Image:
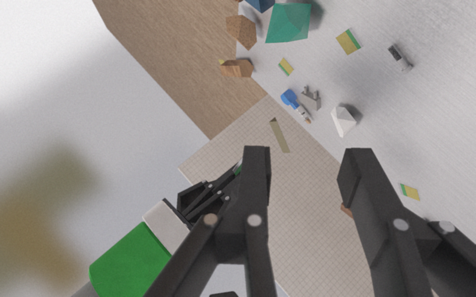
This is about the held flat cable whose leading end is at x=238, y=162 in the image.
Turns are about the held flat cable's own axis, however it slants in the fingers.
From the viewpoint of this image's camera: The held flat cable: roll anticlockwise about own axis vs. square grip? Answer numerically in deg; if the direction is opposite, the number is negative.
+15

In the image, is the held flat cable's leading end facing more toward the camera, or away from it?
Toward

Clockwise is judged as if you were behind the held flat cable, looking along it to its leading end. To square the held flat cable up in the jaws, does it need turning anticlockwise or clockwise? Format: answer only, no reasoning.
Anticlockwise
